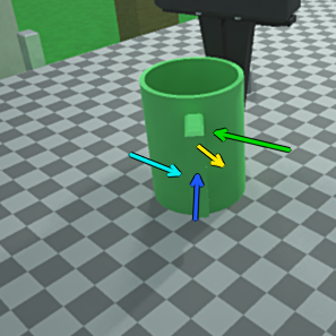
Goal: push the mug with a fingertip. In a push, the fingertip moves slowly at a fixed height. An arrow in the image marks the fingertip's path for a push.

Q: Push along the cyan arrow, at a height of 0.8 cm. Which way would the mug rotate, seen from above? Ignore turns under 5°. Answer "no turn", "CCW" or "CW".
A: no turn
